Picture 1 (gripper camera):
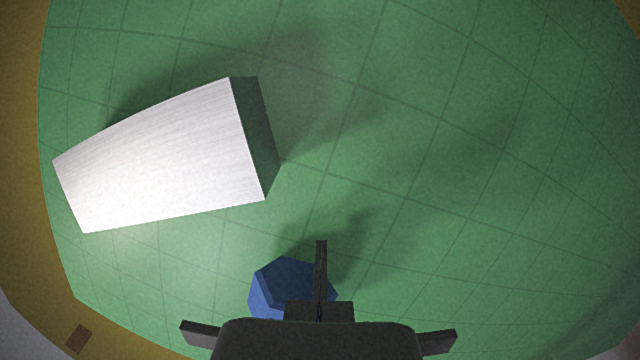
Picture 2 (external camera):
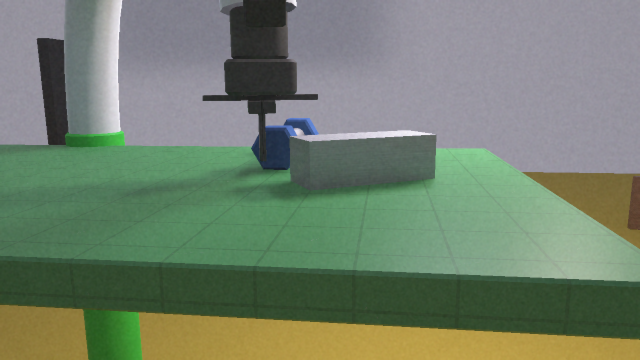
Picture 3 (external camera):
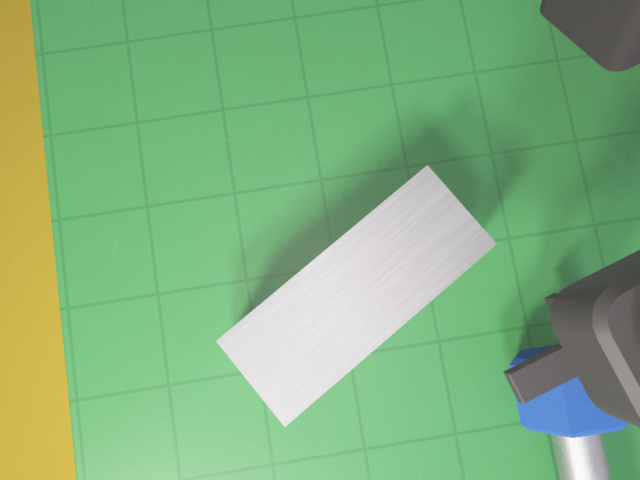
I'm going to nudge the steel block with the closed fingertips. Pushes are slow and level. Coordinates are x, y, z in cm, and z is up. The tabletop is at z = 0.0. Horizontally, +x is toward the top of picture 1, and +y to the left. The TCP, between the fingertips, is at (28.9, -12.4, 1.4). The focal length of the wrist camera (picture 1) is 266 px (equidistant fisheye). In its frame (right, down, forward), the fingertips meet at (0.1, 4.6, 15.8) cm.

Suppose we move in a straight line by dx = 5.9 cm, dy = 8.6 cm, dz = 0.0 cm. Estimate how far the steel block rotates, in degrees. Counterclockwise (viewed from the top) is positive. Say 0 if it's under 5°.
19

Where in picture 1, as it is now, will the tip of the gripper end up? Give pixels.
(172, 163)

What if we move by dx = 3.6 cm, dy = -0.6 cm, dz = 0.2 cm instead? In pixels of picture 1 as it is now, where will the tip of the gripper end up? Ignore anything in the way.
(332, 205)
